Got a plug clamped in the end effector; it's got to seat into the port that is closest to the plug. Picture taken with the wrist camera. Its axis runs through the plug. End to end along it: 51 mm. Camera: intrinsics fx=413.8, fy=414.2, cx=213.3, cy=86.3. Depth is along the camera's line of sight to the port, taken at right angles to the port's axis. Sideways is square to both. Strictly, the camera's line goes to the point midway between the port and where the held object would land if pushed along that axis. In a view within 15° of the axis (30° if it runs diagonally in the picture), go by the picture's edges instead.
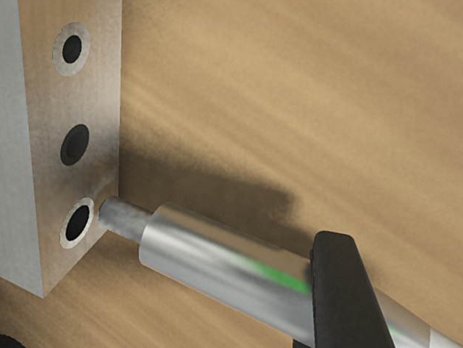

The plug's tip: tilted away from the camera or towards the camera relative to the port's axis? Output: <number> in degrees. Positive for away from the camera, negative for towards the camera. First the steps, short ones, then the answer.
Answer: Tip at (104, 209)
30 mm back along its center line: (265, 281)
If it were straight, that would be at (269, 276)
The difference has a component of 1.0 px towards the camera
At about 0.46 px/mm, that's 1.0 / 0.46 = 2.2 mm
Its rear end leans asin(2.2 / 30) = 4° that way, so its tip points away from the camera
Answer: 4
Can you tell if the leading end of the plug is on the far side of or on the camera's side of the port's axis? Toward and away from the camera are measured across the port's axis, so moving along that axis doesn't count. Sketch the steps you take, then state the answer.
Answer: Tip at (104, 209), port at (77, 222)
Gap along the axis ≈ 1.9 mm
Pushed straight in, it lands at (95, 205)
Its miss has a component of 8.4 px away from the camera
Scale that way ≈ 2.75 px/mm
Offset = 8.4 / 2.75 = 3.1 mm
Answer: far side
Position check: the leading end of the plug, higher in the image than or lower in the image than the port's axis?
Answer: higher
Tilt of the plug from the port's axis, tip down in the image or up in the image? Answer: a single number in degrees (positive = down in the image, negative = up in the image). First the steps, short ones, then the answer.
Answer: Tip at (104, 209)
30 mm back along its center line: (265, 281)
If it were straight, that would be at (269, 276)
The difference has a component of 6.7 px down in the image
At about 7.15 px/mm, that's 6.7 / 7.15 = 0.9 mm
Its rear end leans asin(0.9 / 30) = 2° that way, so its tip points up in the image
Answer: -2
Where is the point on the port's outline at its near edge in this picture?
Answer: (69, 219)
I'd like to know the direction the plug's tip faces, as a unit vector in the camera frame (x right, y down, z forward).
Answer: [-0.89, -0.24, 0.38]
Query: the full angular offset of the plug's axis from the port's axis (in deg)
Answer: 5 degrees
